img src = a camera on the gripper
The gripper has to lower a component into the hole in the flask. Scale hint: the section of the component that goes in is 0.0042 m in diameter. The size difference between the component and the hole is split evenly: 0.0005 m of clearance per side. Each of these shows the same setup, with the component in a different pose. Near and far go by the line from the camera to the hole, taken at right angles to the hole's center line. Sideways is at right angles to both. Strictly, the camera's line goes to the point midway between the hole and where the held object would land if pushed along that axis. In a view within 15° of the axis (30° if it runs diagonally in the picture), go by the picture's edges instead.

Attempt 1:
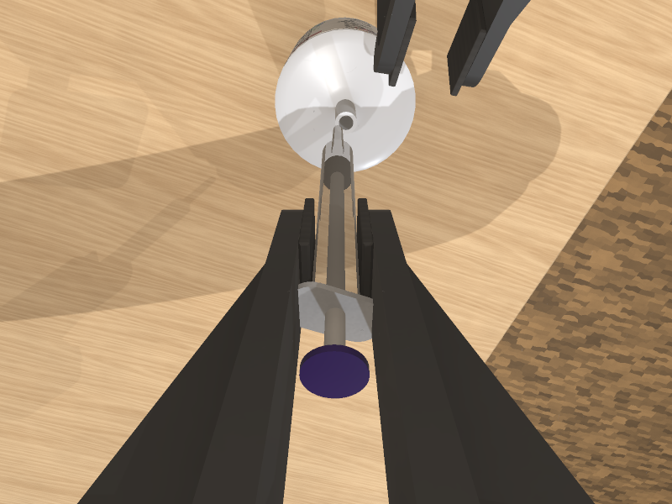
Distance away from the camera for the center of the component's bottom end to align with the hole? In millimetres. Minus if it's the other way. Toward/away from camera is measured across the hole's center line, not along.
-1.2
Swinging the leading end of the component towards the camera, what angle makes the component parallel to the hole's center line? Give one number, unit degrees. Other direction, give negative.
-5
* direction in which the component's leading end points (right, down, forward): [0.01, -0.58, 0.82]

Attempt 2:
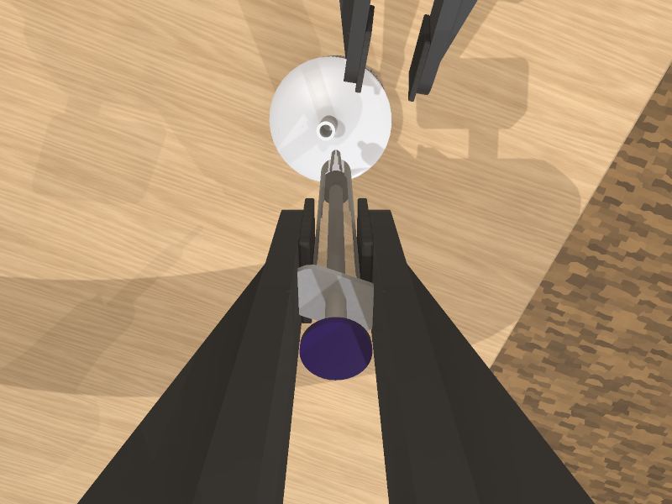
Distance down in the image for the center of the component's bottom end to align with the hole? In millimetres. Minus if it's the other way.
-3.9
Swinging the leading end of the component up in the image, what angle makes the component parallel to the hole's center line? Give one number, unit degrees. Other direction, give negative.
-5
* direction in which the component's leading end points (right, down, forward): [0.00, -0.46, 0.89]

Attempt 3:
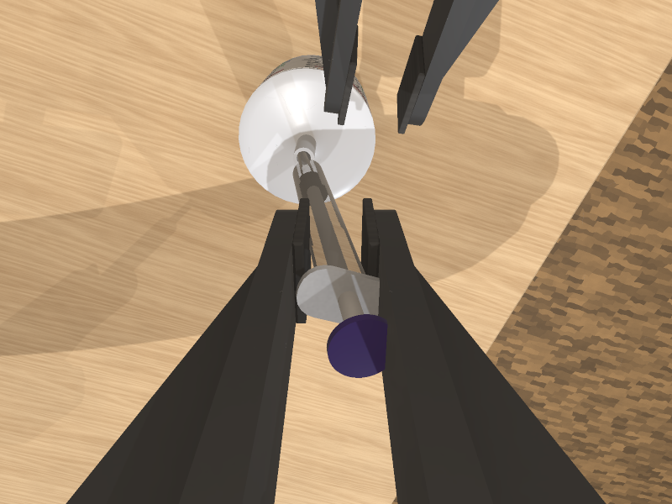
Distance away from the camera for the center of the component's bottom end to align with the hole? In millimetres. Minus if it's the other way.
1.7
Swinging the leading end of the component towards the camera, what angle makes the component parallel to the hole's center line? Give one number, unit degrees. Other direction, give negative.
2
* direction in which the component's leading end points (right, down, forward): [-0.15, -0.46, 0.88]

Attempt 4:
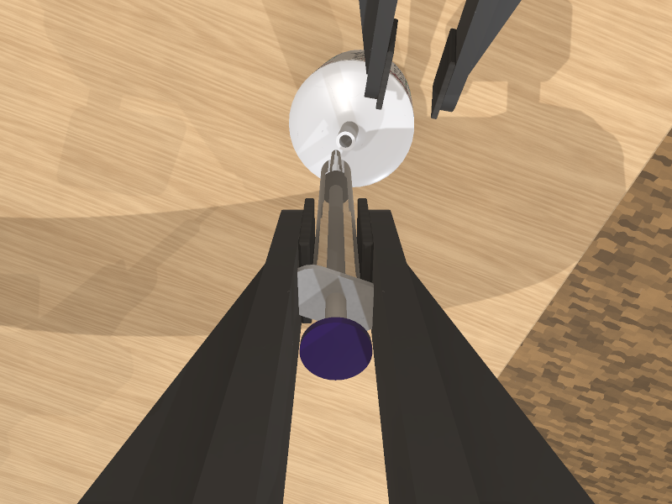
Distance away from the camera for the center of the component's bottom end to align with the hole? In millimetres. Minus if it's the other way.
0.5
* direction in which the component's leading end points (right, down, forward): [0.00, -0.46, 0.89]

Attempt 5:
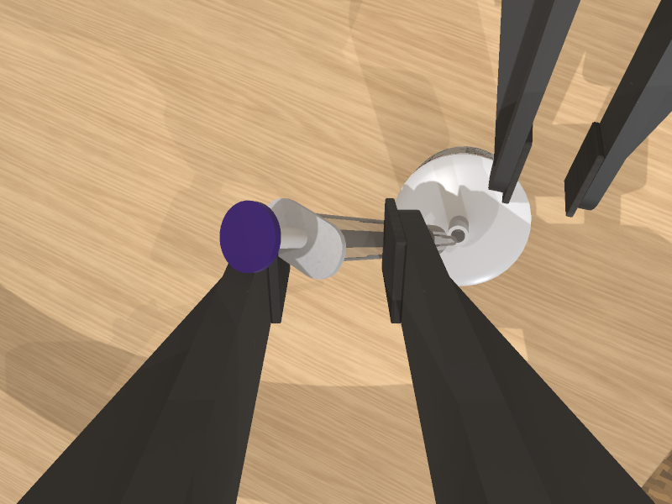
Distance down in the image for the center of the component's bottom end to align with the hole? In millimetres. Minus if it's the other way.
0.1
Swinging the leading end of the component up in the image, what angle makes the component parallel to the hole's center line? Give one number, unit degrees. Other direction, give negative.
13
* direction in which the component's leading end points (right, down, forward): [0.51, -0.01, 0.86]

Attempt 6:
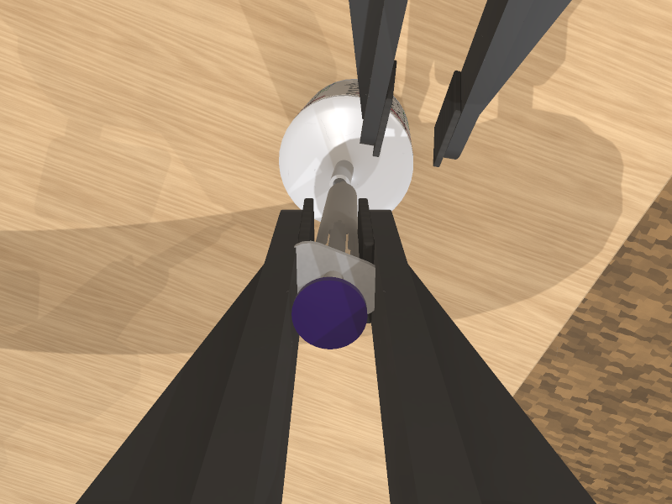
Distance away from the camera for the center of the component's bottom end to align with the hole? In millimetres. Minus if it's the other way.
0.5
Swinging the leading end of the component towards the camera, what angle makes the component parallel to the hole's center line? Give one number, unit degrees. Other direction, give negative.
9
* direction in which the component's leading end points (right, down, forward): [0.03, -0.31, 0.95]

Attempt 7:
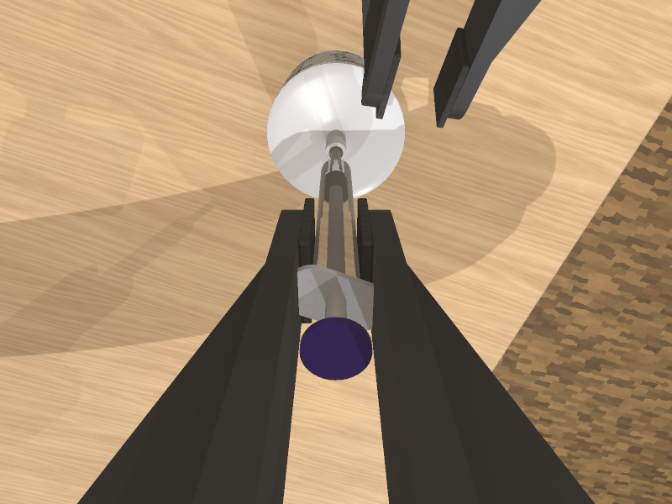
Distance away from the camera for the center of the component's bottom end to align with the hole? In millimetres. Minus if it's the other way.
0.0
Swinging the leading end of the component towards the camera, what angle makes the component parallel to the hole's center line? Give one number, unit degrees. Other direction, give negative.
0
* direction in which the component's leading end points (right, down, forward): [0.00, -0.46, 0.89]

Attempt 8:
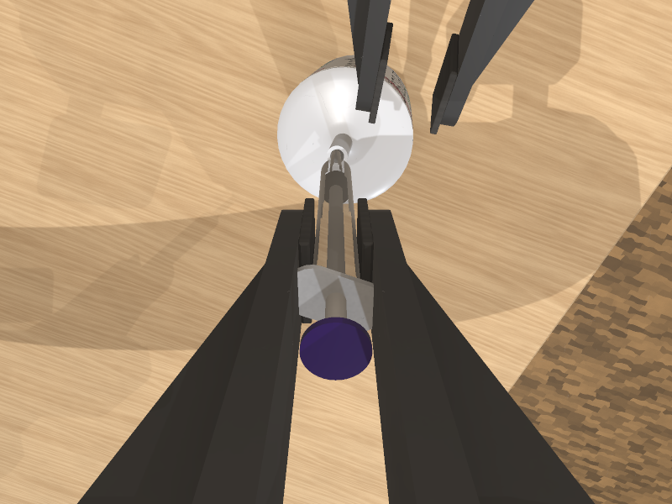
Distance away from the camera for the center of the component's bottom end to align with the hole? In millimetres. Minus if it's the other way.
1.5
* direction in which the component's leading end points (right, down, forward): [0.00, -0.46, 0.89]
